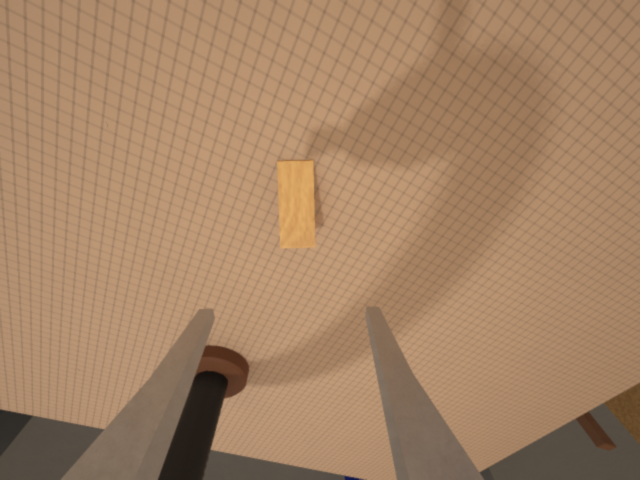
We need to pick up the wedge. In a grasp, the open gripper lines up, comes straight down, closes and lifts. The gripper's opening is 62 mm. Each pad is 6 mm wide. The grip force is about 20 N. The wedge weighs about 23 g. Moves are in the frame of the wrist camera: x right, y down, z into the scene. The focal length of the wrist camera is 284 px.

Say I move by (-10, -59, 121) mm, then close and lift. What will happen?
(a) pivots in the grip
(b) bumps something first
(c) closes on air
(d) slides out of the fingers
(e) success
c

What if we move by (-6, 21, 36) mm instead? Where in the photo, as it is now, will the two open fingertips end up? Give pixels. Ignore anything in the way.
(227, 334) and (343, 332)

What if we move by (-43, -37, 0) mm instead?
(108, 221) and (261, 220)
